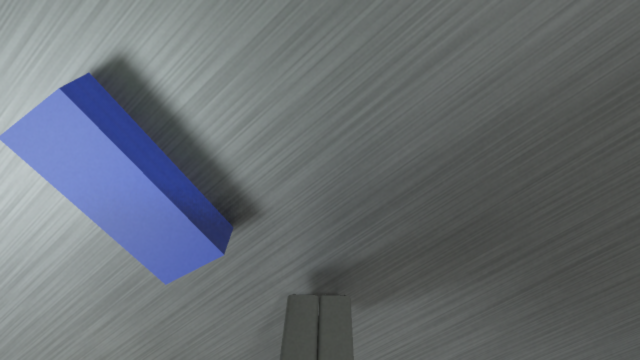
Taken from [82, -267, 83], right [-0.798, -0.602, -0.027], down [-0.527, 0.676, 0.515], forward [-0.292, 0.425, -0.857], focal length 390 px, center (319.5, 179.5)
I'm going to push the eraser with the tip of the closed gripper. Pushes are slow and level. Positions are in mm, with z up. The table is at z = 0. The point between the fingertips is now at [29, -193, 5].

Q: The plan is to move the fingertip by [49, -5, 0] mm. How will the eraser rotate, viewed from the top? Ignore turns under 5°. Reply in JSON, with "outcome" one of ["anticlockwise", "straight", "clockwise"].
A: {"outcome": "straight"}
